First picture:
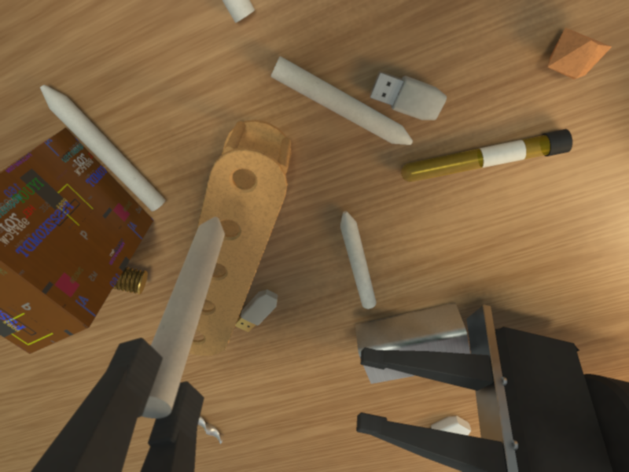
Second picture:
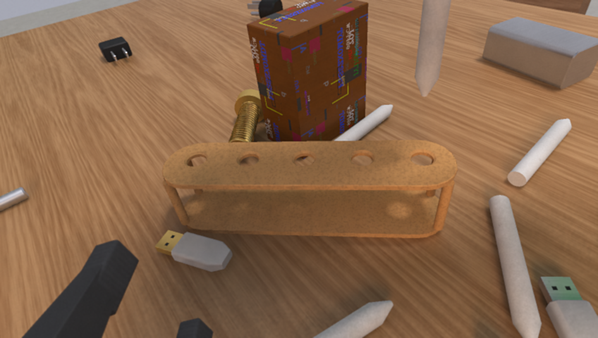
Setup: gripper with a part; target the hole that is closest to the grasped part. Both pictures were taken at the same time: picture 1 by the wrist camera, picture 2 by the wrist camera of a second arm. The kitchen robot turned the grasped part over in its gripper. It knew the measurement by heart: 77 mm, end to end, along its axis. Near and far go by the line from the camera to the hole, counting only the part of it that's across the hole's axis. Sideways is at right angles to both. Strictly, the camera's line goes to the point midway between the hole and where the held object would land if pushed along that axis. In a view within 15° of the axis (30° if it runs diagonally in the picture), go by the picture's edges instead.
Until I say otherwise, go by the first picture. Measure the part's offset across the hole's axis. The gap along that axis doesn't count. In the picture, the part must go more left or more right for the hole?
More right
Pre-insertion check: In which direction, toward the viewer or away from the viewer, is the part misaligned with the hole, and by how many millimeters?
Away from the viewer, 2.5 mm
